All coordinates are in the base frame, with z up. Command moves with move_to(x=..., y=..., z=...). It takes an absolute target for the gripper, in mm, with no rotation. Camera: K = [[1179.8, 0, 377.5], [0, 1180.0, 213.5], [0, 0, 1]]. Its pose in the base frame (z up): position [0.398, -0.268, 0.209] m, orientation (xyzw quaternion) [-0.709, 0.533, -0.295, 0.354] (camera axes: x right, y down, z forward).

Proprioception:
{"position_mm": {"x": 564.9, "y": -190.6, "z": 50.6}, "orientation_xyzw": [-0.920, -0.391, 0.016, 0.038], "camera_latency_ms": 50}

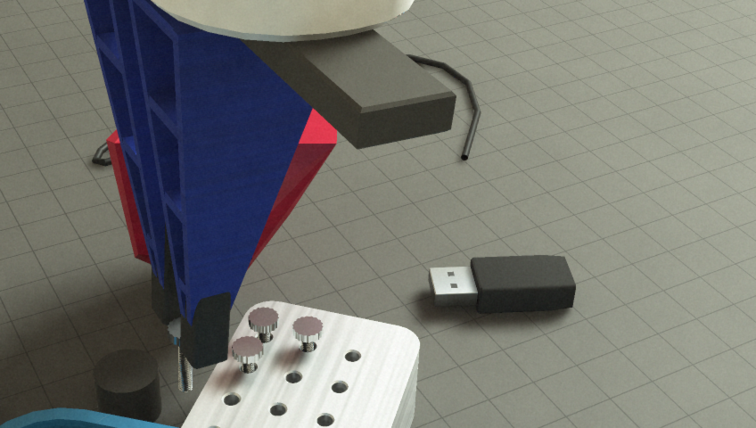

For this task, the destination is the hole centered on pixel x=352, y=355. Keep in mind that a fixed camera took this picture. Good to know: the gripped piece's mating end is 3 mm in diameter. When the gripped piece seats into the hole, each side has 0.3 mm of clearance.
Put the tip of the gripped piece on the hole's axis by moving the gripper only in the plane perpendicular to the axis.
move_to(x=599.8, y=-217.1, z=50.6)
